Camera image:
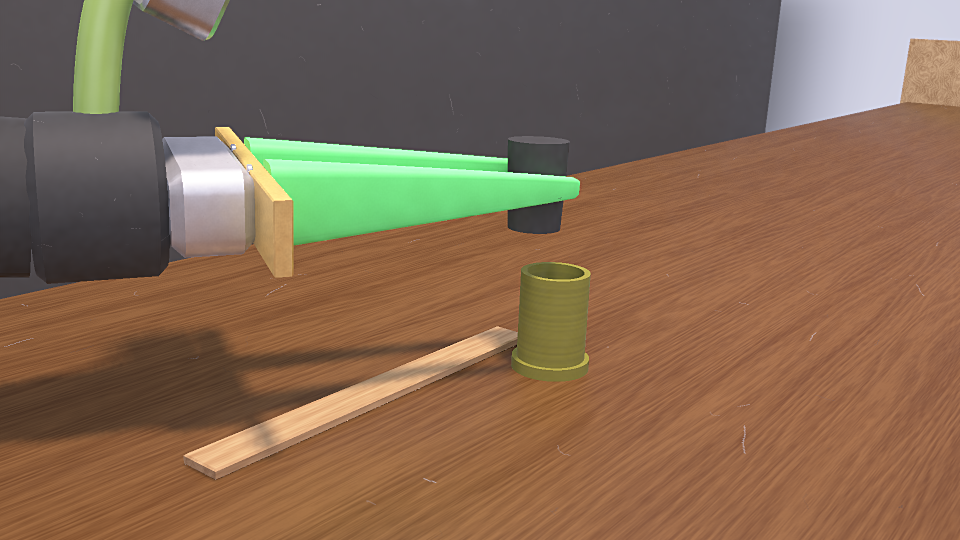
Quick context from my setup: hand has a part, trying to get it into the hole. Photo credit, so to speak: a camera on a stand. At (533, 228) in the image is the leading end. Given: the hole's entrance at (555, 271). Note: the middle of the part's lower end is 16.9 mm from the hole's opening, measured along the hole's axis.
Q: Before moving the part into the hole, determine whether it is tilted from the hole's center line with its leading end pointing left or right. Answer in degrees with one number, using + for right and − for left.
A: +0.1
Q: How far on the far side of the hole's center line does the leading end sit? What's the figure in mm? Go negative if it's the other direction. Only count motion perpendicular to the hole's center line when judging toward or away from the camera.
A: +3
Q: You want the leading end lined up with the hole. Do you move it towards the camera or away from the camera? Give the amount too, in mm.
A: towards, 3 mm
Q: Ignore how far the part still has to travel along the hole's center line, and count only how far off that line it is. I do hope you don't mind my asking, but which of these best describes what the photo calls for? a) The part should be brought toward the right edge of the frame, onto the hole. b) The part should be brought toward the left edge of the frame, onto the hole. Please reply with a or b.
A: a
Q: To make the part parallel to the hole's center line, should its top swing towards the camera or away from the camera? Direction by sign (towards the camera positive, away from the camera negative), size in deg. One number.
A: +1.0
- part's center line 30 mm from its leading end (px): (538, 154)
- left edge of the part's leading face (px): (507, 226)
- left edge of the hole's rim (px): (526, 269)
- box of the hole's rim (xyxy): [527, 263, 584, 279]
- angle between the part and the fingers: 90.2 degrees
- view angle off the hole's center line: 74.2 degrees
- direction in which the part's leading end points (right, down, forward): [-0.04, 0.97, 0.26]
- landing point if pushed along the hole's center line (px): (531, 268)
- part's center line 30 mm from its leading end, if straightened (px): (538, 154)
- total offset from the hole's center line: 10 mm
